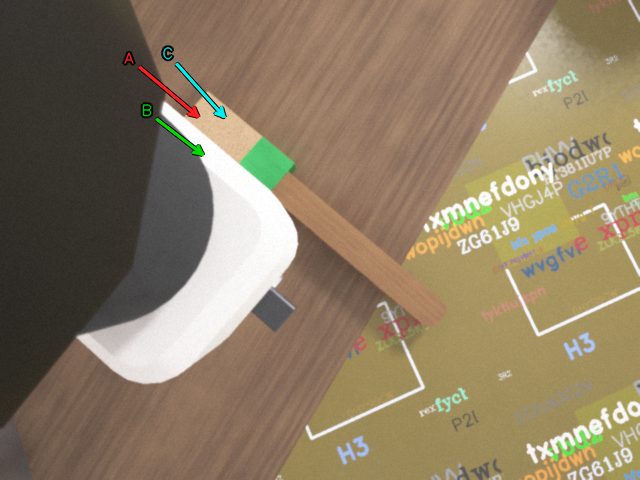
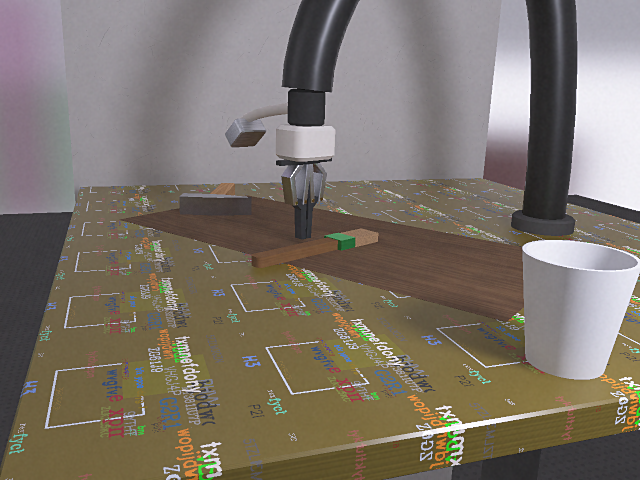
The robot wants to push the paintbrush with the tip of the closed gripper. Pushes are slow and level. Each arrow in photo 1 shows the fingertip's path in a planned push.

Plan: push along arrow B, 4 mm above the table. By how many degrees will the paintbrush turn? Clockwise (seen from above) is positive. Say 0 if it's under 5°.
0
